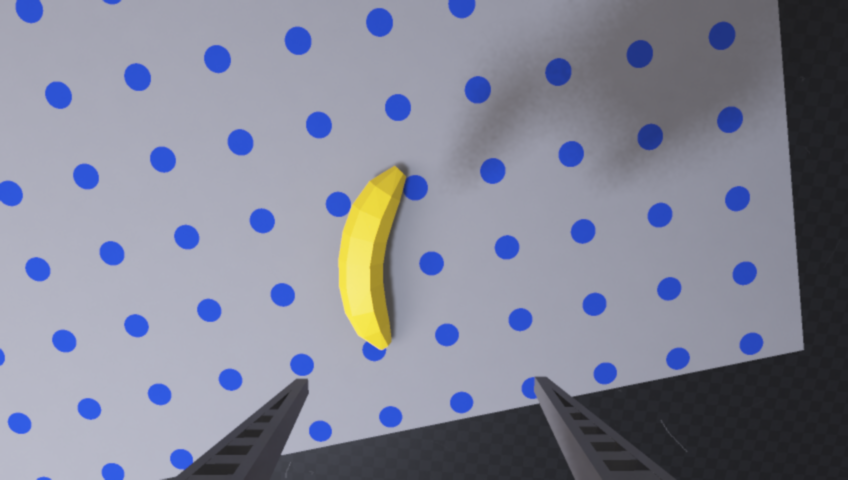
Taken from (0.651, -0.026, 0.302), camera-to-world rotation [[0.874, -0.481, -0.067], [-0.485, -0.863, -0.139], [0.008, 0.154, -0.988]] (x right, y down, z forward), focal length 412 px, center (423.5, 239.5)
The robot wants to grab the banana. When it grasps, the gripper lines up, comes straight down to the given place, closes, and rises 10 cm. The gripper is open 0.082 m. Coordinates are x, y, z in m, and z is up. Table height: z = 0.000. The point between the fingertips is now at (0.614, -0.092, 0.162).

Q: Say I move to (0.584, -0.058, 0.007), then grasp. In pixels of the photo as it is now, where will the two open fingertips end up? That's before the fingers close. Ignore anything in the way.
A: (306, 260) and (418, 259)

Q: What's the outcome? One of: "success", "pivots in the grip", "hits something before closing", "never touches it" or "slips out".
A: success

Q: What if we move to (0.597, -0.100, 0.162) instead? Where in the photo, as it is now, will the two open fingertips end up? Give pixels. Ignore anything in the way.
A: (280, 424) and (502, 422)

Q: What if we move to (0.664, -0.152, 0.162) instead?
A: (506, 456) and (724, 454)

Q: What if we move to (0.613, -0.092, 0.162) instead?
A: (305, 387) and (531, 385)

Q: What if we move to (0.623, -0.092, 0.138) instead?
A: (342, 346) and (537, 345)

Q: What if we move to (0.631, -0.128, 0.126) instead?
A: (402, 394) and (580, 392)

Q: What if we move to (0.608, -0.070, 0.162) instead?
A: (260, 345) and (490, 343)

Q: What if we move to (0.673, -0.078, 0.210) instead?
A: (437, 329) and (785, 327)
